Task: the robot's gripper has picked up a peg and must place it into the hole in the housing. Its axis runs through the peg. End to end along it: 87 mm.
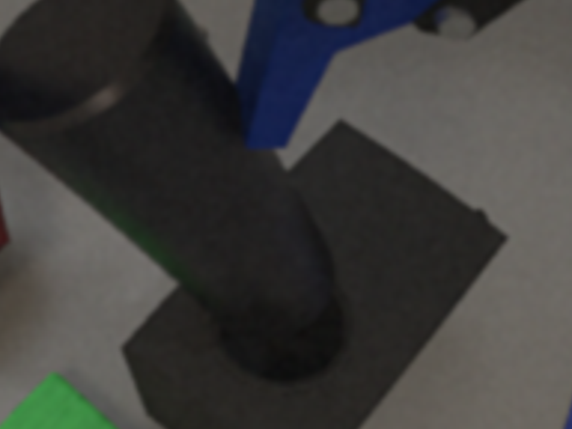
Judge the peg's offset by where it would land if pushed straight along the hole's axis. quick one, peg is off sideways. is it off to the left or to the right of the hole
to the left

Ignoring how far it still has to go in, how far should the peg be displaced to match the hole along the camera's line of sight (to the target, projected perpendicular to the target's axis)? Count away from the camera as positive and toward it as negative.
-4.0 mm

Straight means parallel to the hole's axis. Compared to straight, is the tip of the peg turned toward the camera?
No

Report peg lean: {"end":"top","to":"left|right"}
{"end":"top","to":"left"}
